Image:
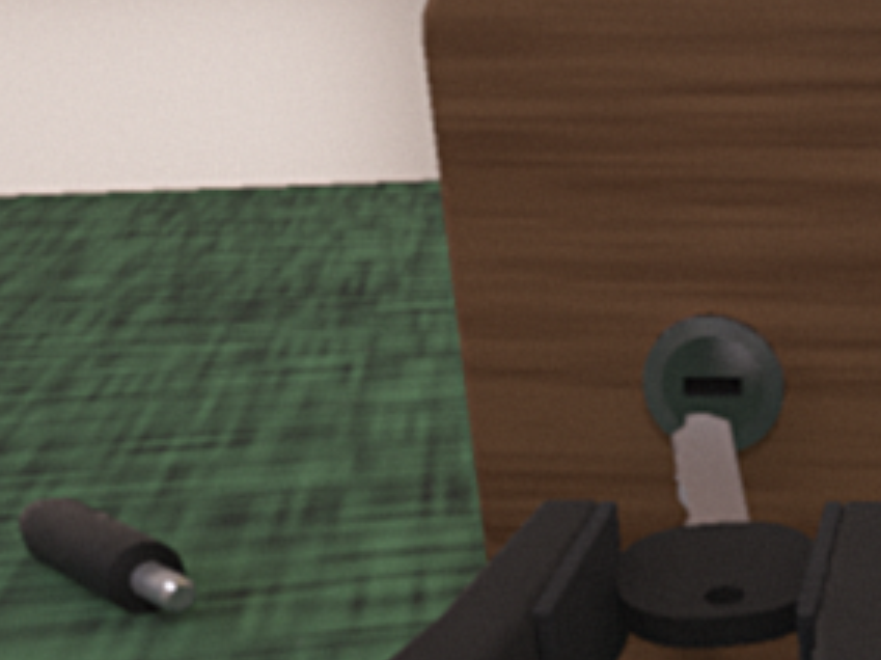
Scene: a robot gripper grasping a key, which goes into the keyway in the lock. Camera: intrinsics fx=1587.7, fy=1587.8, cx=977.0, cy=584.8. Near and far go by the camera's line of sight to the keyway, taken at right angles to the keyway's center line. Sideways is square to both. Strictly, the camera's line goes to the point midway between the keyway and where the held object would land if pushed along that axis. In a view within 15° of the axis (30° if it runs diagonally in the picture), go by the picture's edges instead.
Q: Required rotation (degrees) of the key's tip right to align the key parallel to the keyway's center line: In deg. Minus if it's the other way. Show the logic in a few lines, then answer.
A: Tip at (696, 423)
50 mm back along its center line: (726, 617)
If it were straight, that would be at (608, 586)
The difference has a component of 119.0 px right
At about 10.46 px/mm, that's 119.0 / 10.46 = 11.4 mm
Its back end leans asin(11.4 / 50) = 13° that way, so its tip points left
So: 13
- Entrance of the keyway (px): (713, 386)
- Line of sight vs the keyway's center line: 19°
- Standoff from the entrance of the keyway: 13.5 mm
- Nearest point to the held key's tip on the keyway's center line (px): (695, 418)
